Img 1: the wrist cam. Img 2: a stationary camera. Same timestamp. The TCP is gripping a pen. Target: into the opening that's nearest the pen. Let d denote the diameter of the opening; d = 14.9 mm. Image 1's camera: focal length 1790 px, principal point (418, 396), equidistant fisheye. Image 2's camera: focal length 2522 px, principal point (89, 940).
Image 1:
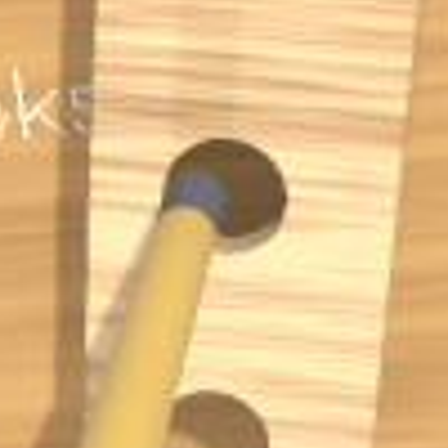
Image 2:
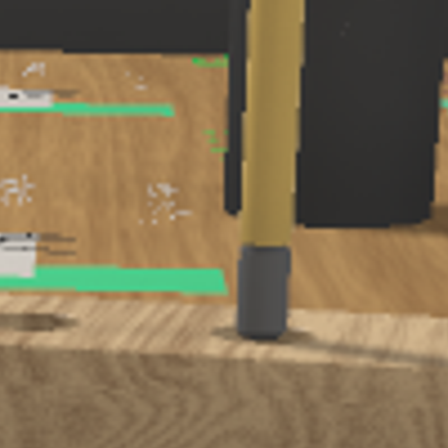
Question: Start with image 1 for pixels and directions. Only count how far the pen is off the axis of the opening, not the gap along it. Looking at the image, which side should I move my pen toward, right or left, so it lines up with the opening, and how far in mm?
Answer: Right, 3.3 mm
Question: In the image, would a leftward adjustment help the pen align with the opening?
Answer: No
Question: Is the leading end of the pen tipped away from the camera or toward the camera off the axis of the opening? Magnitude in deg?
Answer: 0.0°
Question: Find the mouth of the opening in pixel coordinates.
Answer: (224, 198)
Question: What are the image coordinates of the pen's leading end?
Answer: (196, 195)
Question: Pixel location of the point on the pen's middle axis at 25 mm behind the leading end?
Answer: (170, 281)
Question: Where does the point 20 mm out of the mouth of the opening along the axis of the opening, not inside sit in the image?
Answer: (206, 266)
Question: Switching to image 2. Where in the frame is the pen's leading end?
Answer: (260, 337)
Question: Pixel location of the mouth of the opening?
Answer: (264, 333)
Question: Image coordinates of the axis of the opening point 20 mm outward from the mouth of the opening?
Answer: (271, 187)
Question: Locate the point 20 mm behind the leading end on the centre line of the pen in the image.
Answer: (268, 189)
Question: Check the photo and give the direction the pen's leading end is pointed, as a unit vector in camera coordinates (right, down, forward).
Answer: [-0.02, 0.91, 0.41]
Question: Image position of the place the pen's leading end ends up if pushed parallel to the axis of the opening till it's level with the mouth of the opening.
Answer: (260, 338)
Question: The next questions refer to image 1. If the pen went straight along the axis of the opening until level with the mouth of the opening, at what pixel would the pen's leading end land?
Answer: (197, 194)
